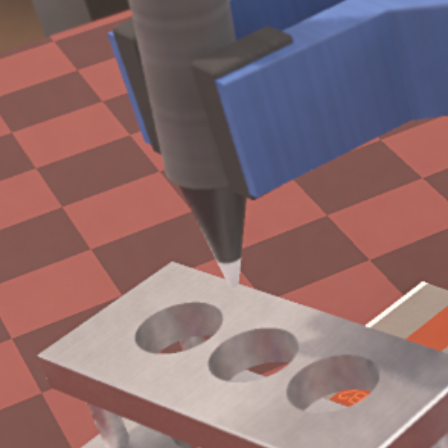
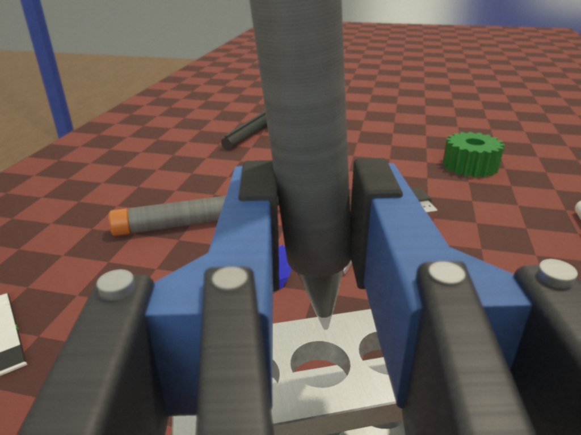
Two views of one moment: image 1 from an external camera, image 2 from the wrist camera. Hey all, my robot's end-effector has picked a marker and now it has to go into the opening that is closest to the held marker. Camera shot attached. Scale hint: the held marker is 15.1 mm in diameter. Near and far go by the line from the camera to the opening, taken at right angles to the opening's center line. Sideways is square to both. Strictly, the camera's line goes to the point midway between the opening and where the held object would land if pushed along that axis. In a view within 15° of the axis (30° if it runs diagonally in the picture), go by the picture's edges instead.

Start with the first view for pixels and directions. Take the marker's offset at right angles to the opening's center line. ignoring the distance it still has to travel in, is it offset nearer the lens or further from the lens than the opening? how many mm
further from the lens, 1 mm
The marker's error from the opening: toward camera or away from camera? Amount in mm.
Away from camera, 1 mm.
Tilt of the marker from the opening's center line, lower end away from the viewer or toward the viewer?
Away
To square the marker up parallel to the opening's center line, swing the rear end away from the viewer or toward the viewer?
Away
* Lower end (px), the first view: (234, 285)
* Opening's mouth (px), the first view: (253, 354)
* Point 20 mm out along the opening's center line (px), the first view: (223, 263)
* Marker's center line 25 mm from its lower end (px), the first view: (210, 163)
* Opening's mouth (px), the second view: (320, 363)
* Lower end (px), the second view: (325, 327)
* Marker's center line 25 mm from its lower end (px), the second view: (318, 254)
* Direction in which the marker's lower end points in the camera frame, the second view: [0.11, 0.81, 0.57]
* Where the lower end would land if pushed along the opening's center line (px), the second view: (324, 365)
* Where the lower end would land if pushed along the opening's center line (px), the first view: (255, 349)
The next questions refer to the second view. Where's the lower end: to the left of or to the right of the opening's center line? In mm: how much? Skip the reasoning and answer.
1 mm right
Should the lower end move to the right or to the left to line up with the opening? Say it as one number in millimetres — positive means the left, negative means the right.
1
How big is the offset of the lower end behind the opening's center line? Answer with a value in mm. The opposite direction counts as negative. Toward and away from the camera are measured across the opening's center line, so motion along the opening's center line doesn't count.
-1
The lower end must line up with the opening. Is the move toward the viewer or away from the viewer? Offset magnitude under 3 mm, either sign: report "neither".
neither
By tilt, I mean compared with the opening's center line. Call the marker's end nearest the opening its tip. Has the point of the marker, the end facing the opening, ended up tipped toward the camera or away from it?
Away from it
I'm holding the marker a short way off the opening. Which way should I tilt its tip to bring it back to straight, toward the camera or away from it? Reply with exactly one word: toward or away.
toward
